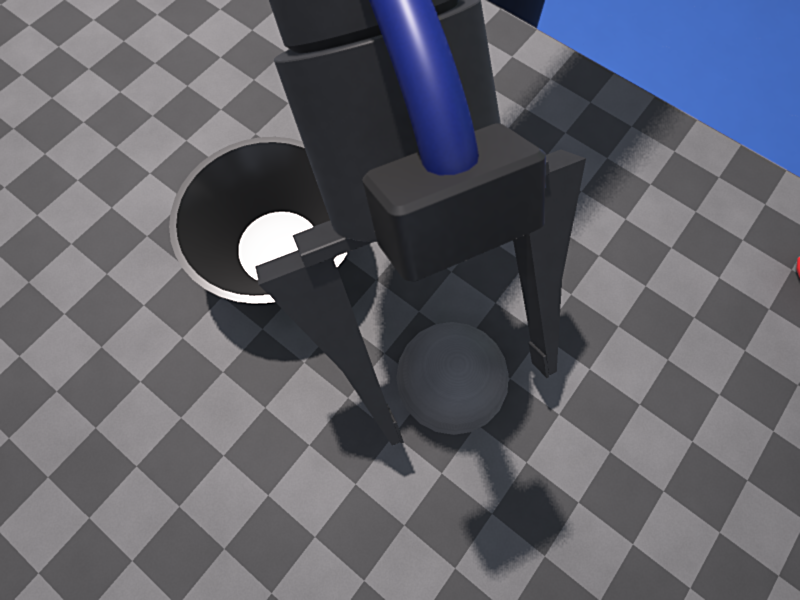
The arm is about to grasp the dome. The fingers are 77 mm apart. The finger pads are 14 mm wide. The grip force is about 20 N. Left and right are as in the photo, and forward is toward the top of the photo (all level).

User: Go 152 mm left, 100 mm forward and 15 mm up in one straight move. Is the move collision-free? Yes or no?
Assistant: No
